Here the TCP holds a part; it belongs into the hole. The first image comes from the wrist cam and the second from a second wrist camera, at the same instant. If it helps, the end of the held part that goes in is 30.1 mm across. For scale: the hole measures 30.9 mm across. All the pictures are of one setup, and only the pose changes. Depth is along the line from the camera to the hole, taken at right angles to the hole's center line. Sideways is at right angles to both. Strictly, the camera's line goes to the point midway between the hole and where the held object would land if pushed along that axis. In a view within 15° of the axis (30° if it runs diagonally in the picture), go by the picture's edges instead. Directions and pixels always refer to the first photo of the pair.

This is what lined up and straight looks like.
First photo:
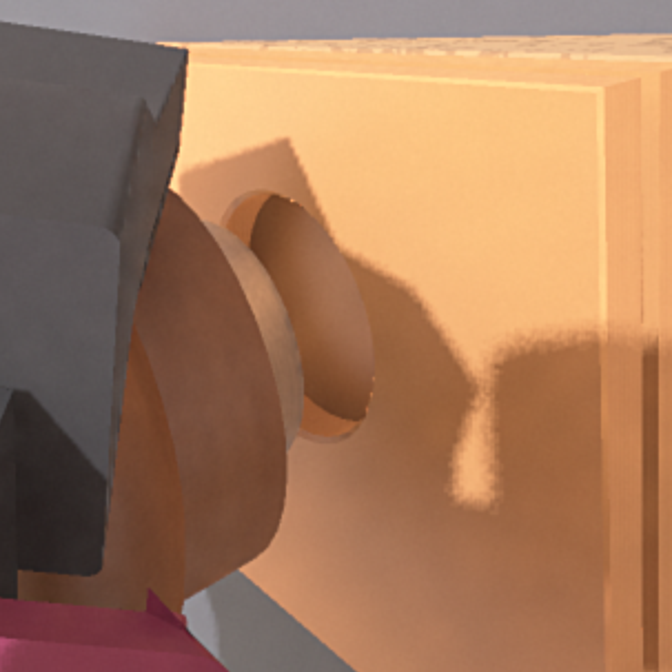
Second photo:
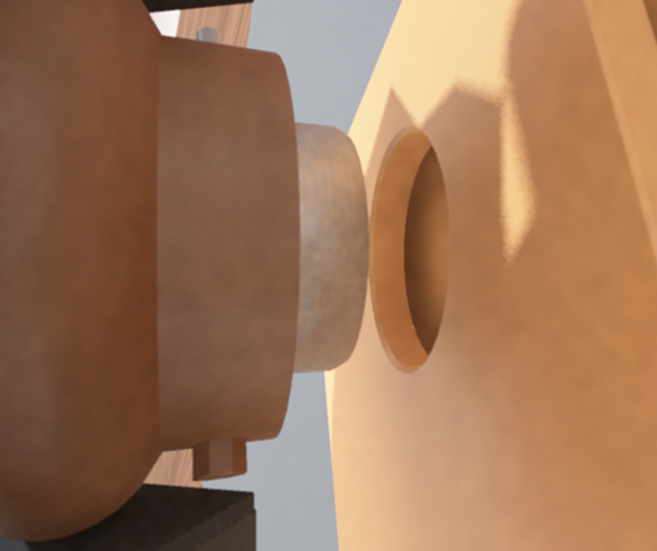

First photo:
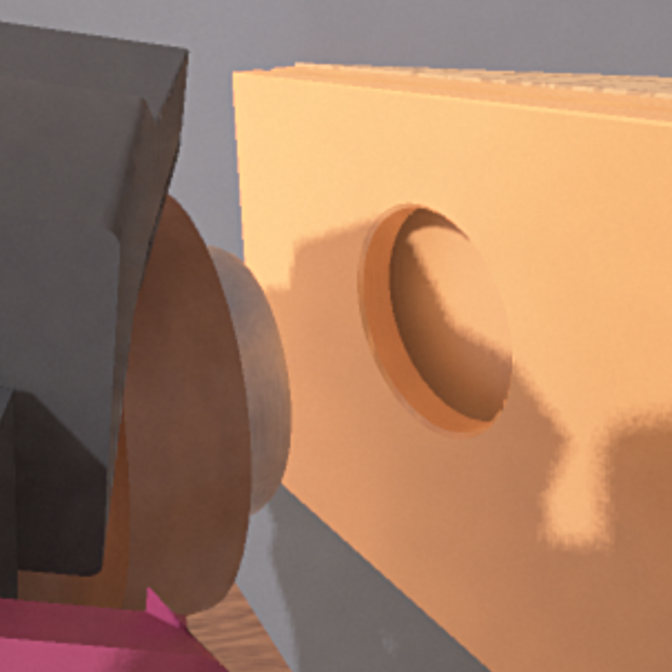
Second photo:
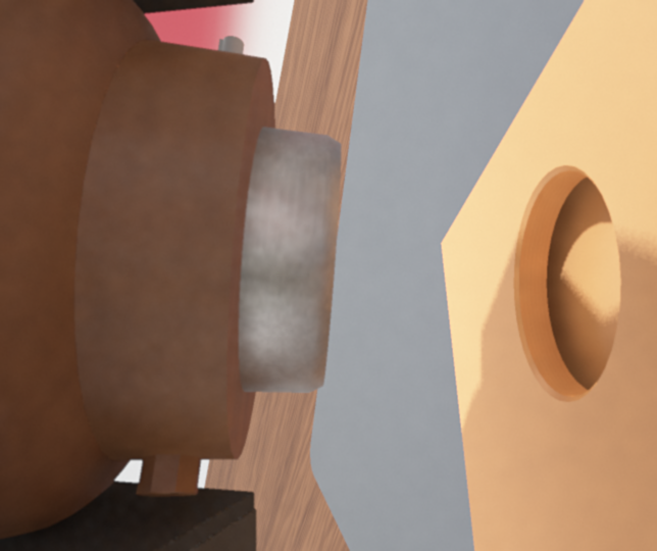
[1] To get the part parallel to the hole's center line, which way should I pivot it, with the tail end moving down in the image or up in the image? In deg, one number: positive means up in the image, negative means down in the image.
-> -6

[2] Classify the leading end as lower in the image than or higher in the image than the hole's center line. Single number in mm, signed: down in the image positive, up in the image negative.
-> -1
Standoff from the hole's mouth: 31 mm

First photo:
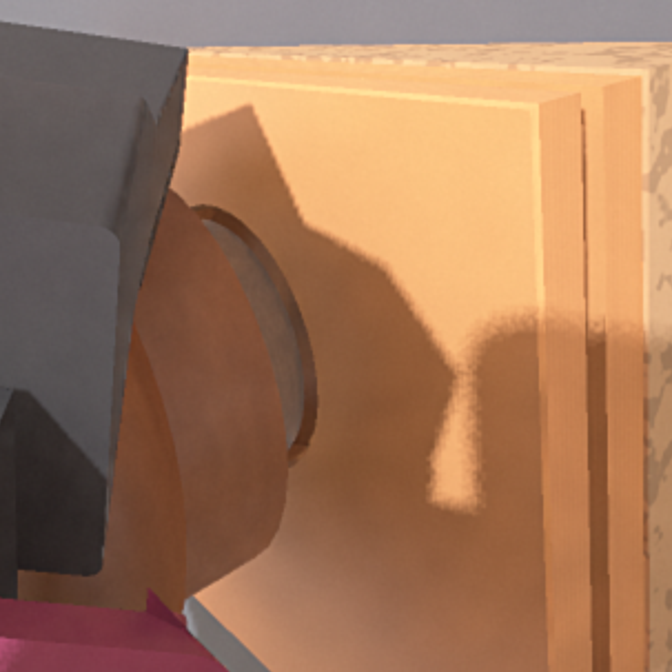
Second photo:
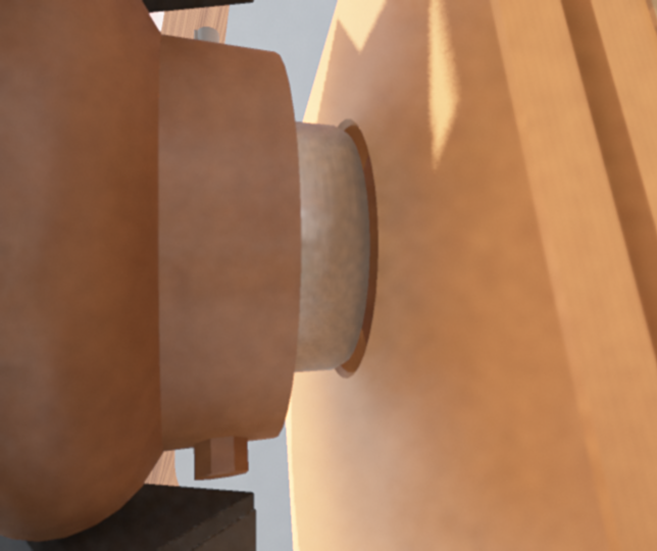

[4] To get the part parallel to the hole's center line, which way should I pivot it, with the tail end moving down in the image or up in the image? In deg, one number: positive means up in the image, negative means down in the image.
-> 0

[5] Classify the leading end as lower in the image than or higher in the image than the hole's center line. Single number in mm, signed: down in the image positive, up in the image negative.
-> 0
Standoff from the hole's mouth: 0 mm

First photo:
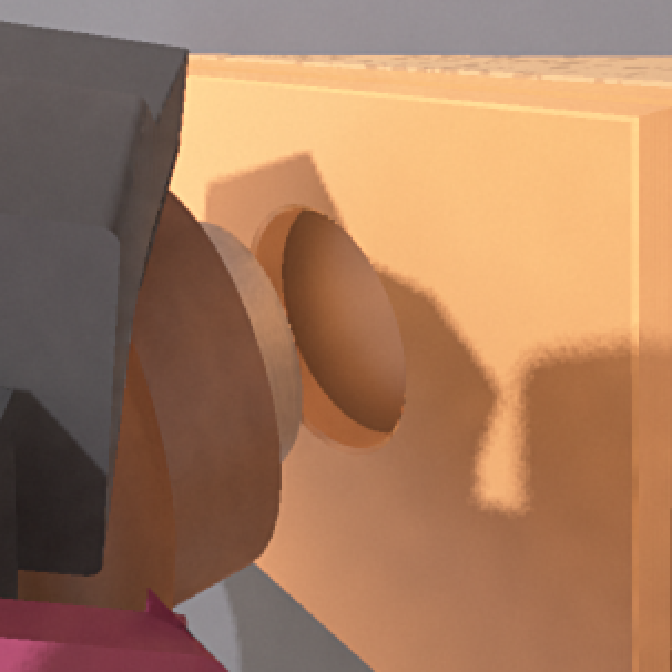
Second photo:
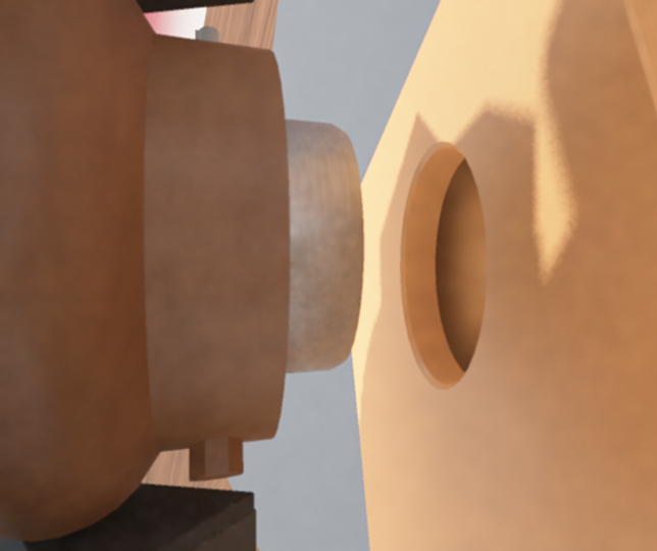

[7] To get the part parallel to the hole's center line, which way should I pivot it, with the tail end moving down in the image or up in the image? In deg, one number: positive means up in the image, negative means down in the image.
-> 0

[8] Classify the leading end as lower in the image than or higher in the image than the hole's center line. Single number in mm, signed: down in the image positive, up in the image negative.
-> -2
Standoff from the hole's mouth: 13 mm

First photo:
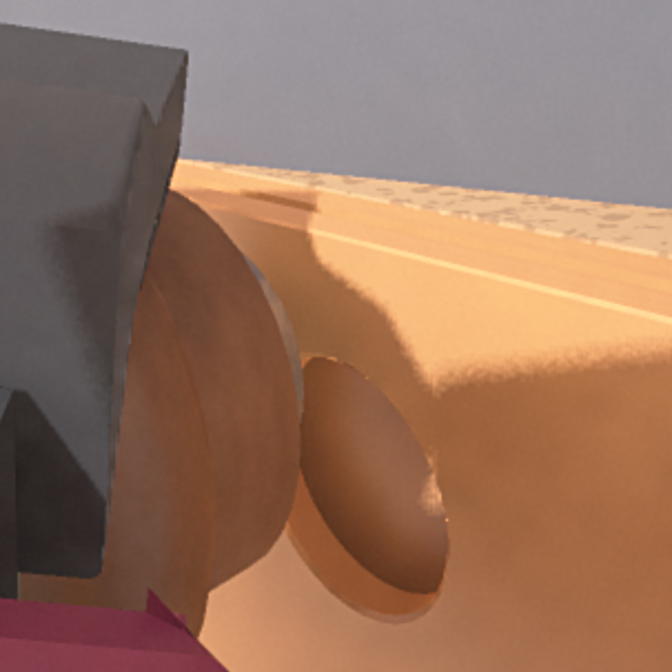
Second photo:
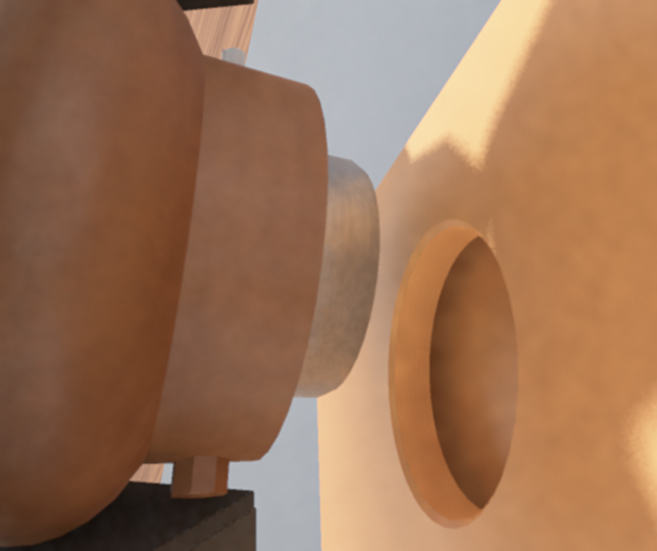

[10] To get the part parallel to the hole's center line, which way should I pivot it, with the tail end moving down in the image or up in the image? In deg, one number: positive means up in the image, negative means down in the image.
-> 0

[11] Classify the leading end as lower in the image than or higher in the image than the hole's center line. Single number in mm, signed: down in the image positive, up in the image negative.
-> -20
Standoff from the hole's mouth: 7 mm

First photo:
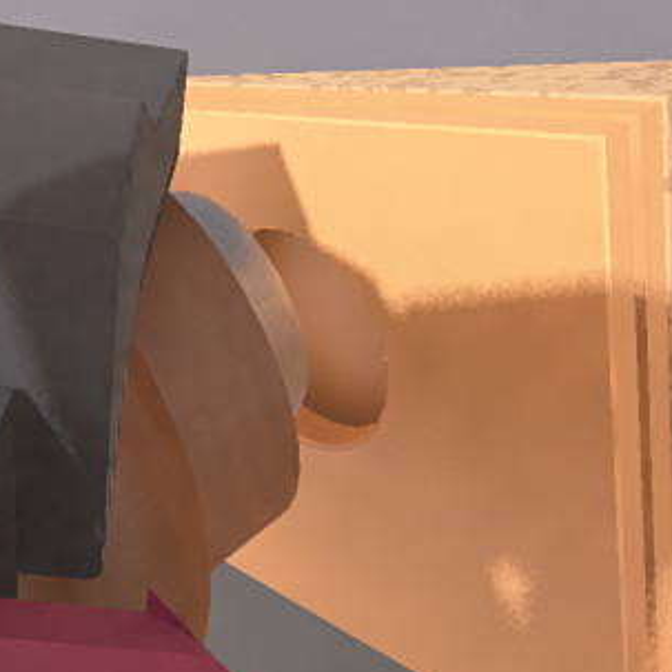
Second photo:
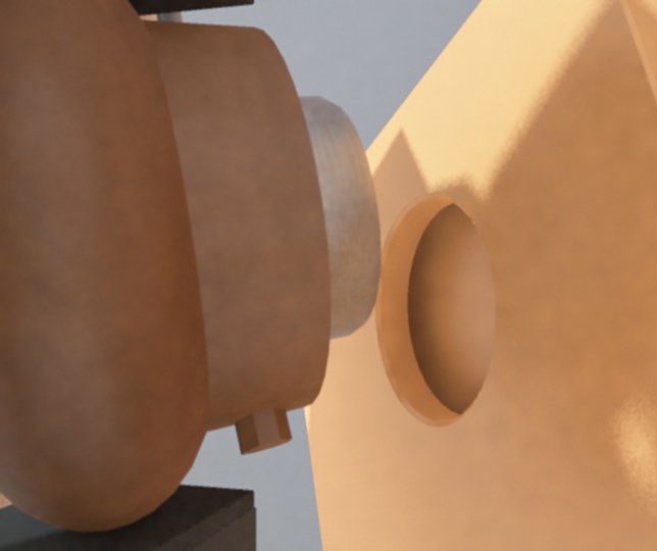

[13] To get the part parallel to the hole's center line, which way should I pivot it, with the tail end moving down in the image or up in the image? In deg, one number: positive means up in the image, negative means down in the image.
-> 1

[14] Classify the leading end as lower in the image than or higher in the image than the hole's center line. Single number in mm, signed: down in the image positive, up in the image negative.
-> -8
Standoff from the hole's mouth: 13 mm
